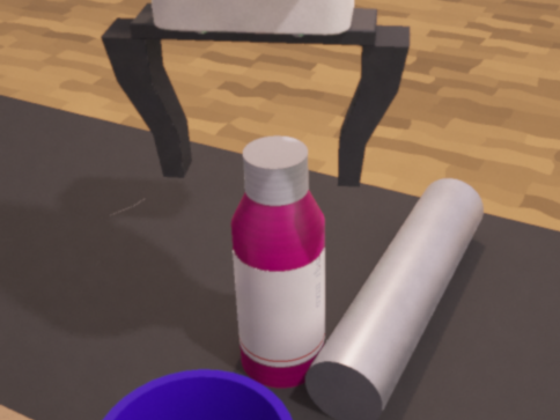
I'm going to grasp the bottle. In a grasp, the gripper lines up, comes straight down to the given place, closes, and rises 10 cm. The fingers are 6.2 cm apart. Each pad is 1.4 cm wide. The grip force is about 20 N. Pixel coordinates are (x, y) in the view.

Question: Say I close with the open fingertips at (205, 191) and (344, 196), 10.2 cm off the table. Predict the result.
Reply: It's held firmly, and lifts cleanly.
